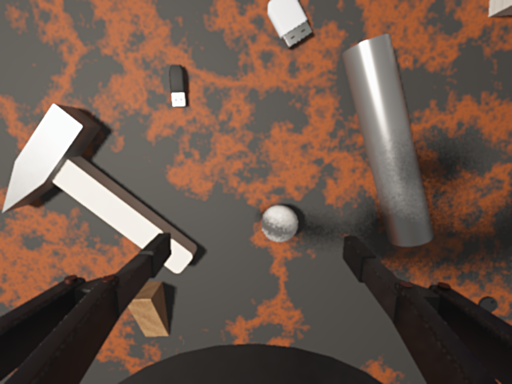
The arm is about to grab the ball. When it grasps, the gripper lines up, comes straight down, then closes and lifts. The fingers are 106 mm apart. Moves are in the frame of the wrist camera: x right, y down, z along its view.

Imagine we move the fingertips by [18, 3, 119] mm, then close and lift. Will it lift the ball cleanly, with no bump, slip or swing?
Yes

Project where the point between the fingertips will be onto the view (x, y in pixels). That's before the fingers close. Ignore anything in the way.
[273, 227]

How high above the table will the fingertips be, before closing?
11 mm

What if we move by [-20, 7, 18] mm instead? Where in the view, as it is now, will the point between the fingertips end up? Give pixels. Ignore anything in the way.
[228, 251]

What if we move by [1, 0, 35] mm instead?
[258, 236]

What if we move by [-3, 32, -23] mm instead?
[251, 313]

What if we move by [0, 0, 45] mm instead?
[256, 234]

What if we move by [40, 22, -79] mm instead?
[378, 356]

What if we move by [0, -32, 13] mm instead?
[257, 193]

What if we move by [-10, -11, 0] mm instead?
[241, 228]
